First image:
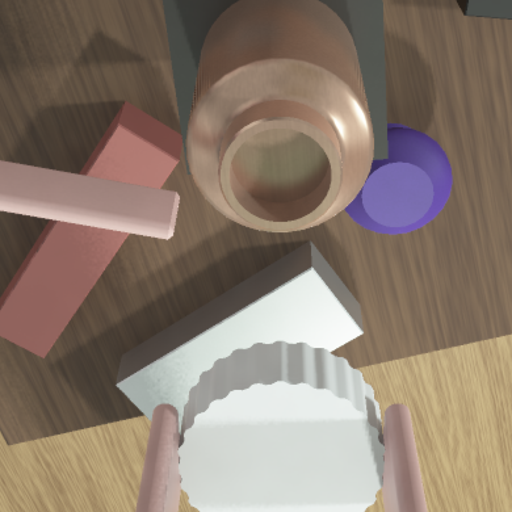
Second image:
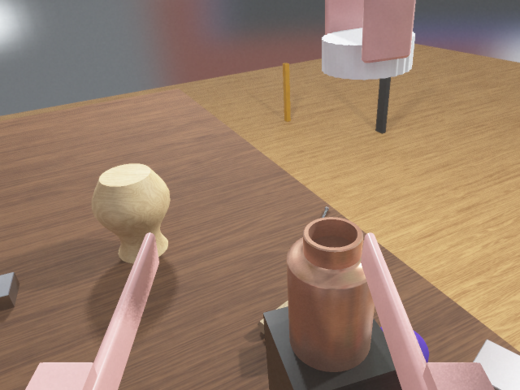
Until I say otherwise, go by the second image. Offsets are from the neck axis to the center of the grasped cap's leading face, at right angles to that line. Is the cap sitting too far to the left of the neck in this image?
No
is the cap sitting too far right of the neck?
yes
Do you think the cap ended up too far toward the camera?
No
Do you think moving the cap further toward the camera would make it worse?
No
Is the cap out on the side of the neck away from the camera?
Yes
